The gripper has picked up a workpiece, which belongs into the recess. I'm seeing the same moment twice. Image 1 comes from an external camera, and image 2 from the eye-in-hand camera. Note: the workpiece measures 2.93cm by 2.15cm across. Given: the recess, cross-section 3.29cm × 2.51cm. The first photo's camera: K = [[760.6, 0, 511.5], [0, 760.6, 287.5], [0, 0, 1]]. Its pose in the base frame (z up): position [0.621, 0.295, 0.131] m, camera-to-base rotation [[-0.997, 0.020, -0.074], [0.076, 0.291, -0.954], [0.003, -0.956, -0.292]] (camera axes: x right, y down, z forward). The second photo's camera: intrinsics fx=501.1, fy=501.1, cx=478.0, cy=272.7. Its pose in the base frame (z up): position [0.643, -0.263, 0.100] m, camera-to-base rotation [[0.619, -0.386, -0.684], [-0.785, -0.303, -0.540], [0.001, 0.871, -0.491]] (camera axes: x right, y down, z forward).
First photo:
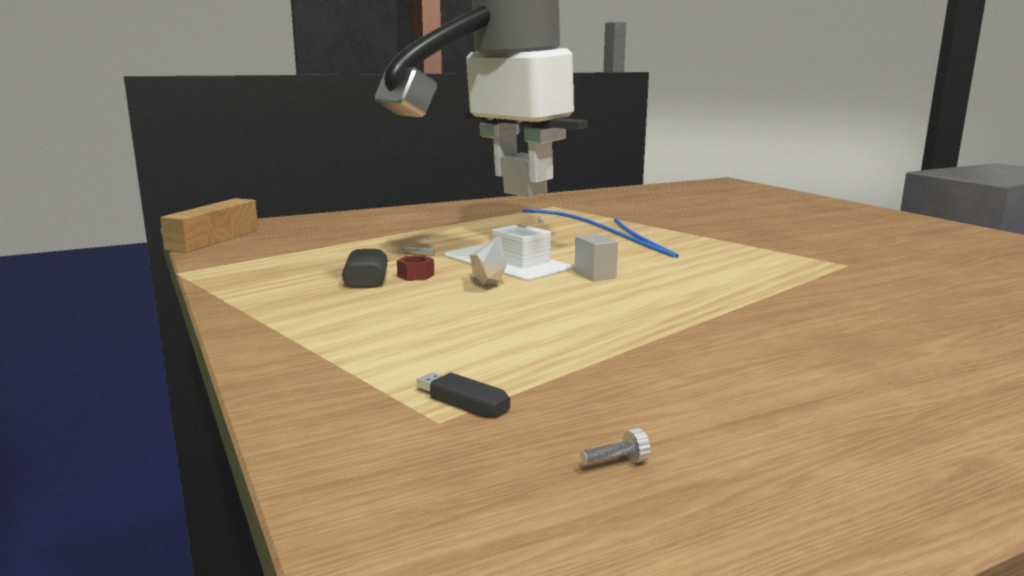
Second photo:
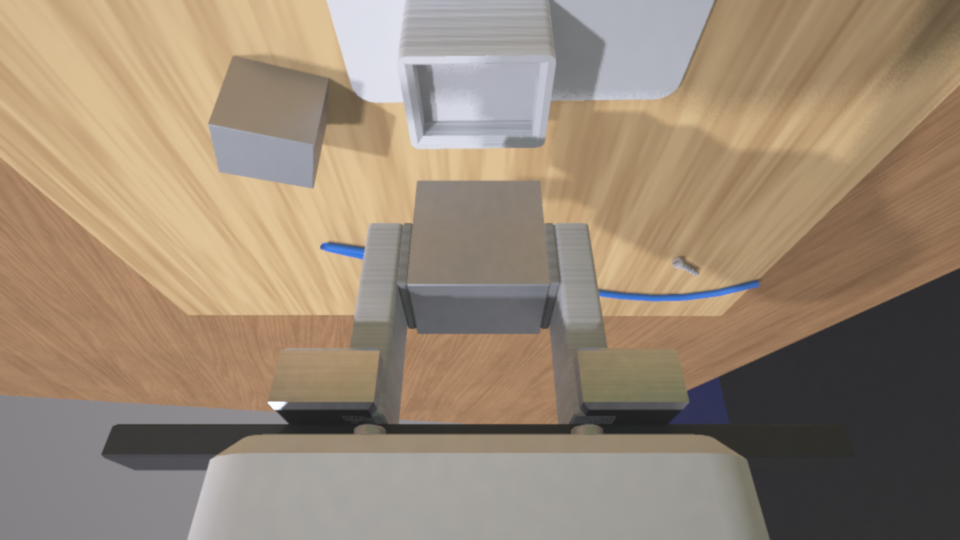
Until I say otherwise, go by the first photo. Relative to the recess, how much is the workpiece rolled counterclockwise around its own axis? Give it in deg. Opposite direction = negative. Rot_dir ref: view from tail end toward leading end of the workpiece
-1
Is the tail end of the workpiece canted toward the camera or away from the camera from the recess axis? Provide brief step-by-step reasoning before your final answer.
If it were straight, the workpiece would be seen about 80° from end-on
It's seen about 77° from end-on
Its tail end leans 80 - 77 = 3° toward the camera, so its leading end points away from the camera
=> Toward
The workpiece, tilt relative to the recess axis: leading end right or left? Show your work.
Leading end at [525, 192]
20 mm back along its center line: [524, 168]
If it were straight, that would be at [525, 168]
The difference has a component of 1.6 px left
At about 1.22 px/mm, that's 1.6 / 1.22 = 1.3 mm
Its tail end leans asin(1.3 / 20) = 4° that way, so its leading end points right
=> Right
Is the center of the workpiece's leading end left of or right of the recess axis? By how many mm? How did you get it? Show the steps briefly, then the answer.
Leading end at [525, 192], recess at [521, 230]
Gap along the axis ≈ 31.5 mm
Pushed straight in, it lands at [525, 229]
Its miss has a component of 4.2 px right
Scale that way ≈ 1.19 px/mm
Offset = 4.2 / 1.19 = 3.5 mm
=> Right, 3.5 mm
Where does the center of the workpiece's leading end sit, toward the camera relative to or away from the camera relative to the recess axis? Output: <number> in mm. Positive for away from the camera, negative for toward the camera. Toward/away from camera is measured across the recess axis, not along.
3.8
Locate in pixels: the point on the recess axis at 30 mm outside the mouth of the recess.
[521, 194]
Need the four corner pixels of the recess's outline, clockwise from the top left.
[496, 229], [518, 225], [545, 231], [524, 236]
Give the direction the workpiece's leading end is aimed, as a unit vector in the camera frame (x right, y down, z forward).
[0.06, 0.93, 0.35]
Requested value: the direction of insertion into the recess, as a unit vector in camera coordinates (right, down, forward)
[0.00, 0.96, 0.29]
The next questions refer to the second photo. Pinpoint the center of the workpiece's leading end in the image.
[478, 209]
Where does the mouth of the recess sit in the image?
[477, 106]
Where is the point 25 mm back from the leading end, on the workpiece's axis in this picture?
[478, 292]
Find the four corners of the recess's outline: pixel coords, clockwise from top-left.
[412, 69], [540, 67], [532, 138], [422, 140]
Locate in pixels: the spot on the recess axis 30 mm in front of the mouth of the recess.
[477, 192]
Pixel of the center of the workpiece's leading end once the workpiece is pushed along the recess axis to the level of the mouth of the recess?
[478, 121]
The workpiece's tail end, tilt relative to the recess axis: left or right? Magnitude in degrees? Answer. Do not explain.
0°
